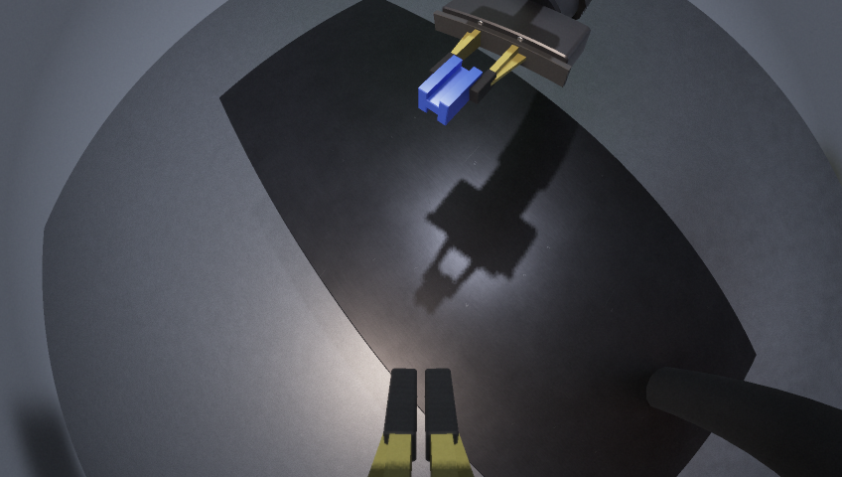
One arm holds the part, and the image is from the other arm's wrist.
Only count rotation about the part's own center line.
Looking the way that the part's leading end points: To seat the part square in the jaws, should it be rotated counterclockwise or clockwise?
Clockwise
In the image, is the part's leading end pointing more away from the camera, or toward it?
Toward
